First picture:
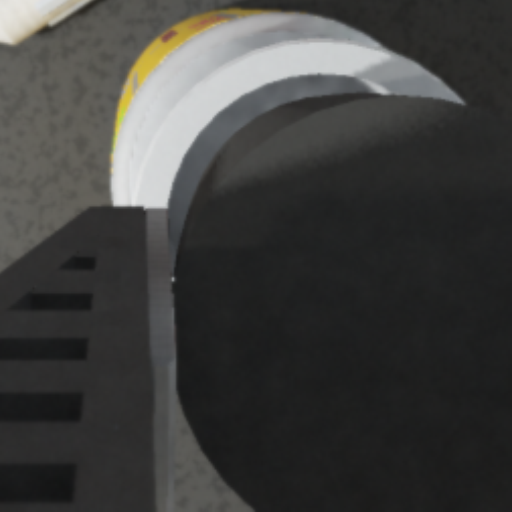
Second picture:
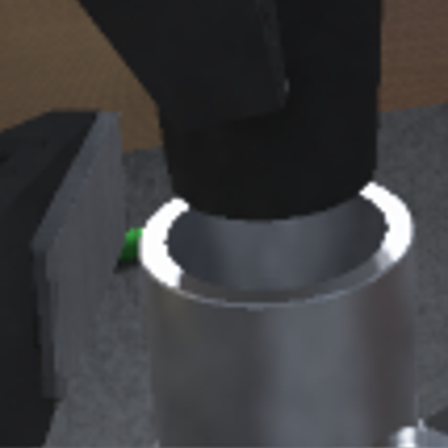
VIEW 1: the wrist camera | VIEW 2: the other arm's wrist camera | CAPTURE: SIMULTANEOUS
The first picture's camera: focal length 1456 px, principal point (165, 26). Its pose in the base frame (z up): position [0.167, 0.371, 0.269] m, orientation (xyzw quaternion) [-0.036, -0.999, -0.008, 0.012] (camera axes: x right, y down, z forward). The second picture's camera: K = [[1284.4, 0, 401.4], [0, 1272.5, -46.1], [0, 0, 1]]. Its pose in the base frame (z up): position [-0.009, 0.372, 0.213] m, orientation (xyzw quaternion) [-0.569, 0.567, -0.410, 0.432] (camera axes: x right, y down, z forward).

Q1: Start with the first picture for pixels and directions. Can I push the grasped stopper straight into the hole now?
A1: Yes. It's lined up and straight, so guide it straight in.
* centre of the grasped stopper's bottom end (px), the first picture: (334, 245)
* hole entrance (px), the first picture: (321, 229)
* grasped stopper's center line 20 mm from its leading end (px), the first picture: (369, 288)
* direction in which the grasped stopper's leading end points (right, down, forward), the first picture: [-0.02, -0.02, 1.00]
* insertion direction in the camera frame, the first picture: [-0.02, -0.02, 1.00]
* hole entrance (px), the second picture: (277, 230)
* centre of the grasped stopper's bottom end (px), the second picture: (273, 171)
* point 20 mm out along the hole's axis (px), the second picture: (269, 98)
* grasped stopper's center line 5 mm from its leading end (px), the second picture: (271, 138)
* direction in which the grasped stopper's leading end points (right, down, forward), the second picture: [0.03, 0.96, 0.29]
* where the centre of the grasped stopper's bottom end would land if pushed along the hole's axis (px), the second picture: (277, 230)
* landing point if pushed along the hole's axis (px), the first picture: (322, 229)
